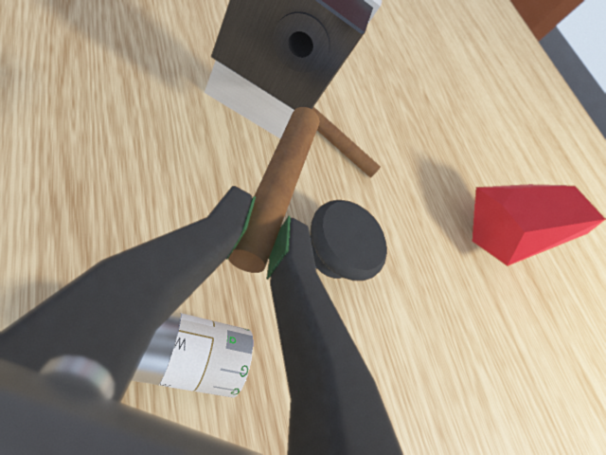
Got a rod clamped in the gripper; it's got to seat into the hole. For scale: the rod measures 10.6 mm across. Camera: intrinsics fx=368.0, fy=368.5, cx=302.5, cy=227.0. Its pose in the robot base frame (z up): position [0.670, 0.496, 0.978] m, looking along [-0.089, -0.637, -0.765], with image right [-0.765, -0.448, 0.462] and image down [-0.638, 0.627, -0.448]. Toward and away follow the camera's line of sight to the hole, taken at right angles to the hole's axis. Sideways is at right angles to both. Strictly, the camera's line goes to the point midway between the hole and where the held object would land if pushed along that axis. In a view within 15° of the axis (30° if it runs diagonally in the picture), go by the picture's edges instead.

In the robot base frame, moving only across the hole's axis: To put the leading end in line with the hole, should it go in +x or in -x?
+x
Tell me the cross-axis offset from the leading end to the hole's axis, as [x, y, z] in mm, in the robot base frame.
[13.7, 3.4, -0.5]
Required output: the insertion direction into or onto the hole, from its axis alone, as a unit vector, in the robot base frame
[0.24, -0.97, 0.00]
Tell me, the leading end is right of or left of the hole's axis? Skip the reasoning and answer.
right
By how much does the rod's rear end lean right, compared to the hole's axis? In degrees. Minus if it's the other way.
0
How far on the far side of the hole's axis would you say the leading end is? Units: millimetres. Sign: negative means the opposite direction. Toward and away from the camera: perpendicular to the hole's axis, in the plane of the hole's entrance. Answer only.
0.7
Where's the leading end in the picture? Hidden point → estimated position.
[305, 119]
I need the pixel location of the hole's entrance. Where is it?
[300, 44]
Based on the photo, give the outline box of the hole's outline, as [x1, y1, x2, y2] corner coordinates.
[288, 31, 313, 57]
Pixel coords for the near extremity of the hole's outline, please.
[305, 32]
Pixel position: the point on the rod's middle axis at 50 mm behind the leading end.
[262, 223]
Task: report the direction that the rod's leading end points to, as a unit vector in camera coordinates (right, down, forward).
[0.25, -0.76, 0.60]
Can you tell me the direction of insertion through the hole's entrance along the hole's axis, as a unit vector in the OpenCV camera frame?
[0.25, -0.76, 0.60]
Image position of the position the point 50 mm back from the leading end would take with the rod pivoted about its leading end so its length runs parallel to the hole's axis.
[262, 223]
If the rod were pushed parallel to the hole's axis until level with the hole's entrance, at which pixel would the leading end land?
[329, 62]
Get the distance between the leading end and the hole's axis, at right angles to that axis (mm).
14.1 mm
